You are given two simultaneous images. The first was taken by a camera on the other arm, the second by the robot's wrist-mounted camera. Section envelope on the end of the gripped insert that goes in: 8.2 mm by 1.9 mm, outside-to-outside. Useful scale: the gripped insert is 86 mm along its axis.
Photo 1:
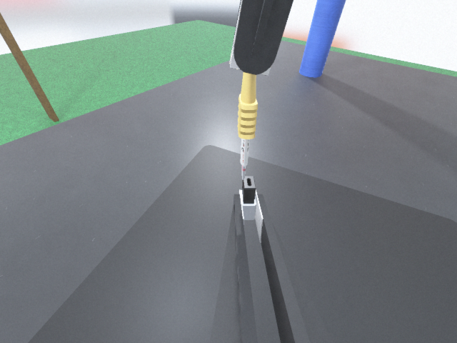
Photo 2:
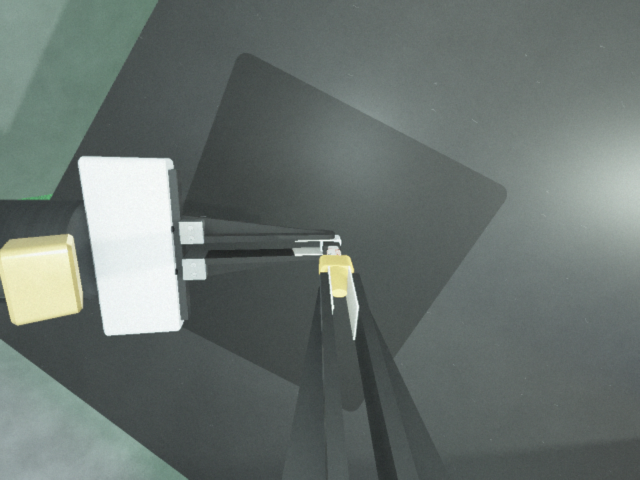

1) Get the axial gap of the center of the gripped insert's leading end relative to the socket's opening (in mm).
4 mm
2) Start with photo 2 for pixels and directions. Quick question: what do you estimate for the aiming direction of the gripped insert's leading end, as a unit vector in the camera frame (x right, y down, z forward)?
[0.02, -0.24, 0.97]
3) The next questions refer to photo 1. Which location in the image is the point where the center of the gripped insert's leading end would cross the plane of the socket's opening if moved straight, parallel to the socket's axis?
x=242, y=181
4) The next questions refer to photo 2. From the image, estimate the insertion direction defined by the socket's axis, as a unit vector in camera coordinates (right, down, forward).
[-0.02, -0.24, 0.97]
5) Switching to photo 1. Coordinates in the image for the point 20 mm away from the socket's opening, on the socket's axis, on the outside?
x=251, y=158
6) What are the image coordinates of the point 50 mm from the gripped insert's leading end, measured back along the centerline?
x=247, y=110
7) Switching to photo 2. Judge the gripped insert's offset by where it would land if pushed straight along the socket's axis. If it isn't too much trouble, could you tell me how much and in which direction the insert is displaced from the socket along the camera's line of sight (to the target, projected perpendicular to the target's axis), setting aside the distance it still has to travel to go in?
4 mm toward the camera
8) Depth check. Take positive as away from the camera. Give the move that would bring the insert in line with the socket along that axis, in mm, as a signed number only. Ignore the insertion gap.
+4
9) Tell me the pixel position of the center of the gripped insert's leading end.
x=332, y=246
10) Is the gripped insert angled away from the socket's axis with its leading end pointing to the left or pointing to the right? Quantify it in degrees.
right, 2 degrees
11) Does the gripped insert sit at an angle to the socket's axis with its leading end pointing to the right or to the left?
right
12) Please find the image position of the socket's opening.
x=332, y=250
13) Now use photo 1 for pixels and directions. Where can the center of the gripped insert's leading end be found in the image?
x=242, y=177
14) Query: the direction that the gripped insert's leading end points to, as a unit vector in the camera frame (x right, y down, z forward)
[0.00, 0.80, 0.60]
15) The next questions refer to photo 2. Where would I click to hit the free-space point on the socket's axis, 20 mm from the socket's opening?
x=333, y=258
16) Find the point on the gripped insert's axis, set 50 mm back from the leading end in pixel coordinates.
x=335, y=268
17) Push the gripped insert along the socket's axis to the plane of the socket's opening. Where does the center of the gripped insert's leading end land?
x=332, y=245
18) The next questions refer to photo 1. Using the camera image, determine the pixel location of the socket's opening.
x=249, y=181
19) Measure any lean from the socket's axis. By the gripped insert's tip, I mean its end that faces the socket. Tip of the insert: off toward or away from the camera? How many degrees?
Away, 2°
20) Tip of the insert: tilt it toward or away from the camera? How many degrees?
Toward, 2°
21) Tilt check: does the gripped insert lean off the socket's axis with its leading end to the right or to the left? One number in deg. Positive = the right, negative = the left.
0
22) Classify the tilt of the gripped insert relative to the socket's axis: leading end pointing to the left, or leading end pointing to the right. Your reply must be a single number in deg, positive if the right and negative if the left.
0
